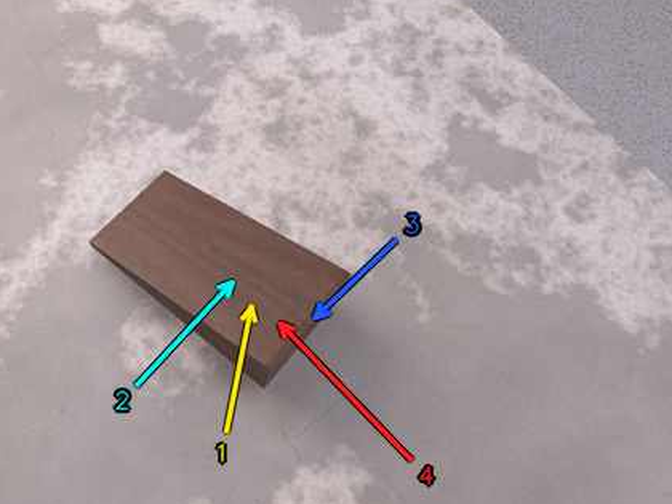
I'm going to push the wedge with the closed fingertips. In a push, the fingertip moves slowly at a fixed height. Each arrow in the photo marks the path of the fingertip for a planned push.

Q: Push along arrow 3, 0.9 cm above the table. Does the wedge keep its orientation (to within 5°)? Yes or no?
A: No
